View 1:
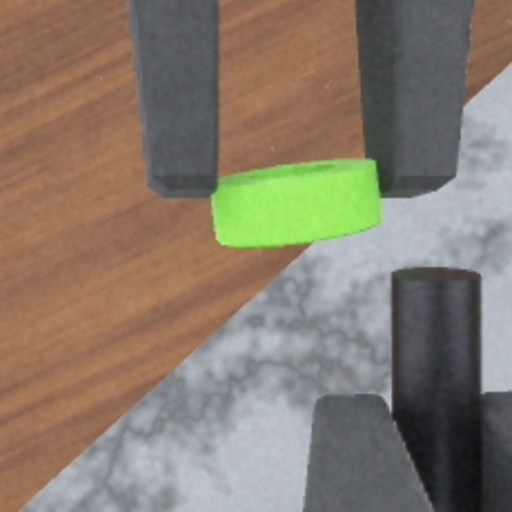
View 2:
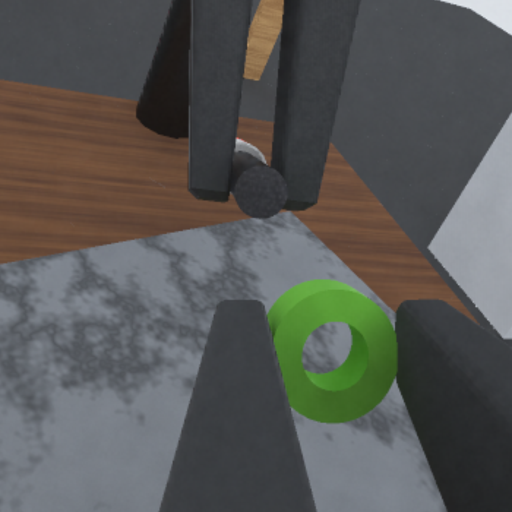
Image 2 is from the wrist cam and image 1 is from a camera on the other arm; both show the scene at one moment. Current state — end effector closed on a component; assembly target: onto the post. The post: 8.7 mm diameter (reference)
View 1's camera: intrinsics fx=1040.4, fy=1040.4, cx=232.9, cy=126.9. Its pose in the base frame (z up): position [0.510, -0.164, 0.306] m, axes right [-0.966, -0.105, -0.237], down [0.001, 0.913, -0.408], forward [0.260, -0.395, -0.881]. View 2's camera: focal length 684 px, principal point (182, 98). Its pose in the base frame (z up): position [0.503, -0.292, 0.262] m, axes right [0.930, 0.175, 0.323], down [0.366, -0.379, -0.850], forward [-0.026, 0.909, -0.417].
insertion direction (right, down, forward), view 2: [0.02, 0.03, 1.00]
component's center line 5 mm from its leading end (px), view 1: (293, 189)
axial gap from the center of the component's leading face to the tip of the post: 1.6 mm

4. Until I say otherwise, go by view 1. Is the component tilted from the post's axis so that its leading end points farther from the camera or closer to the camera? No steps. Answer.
farther

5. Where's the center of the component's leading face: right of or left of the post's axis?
left

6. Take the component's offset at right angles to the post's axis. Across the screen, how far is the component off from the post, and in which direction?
14.6 mm to the left

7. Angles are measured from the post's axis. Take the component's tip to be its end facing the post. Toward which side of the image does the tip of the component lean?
Right
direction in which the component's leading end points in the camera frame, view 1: [0.13, 0.99, 0.05]
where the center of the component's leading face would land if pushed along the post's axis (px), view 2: (319, 337)
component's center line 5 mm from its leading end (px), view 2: (330, 351)

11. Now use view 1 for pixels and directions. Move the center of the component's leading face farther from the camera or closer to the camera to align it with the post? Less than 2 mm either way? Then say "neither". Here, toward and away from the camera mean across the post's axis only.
closer
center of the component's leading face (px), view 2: (320, 341)
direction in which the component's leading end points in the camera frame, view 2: [-0.11, 0.03, 0.99]
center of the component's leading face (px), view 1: (299, 230)
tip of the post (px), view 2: (261, 192)
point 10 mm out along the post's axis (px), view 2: (267, 199)
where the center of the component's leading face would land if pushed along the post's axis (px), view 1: (299, 243)
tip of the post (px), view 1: (435, 274)
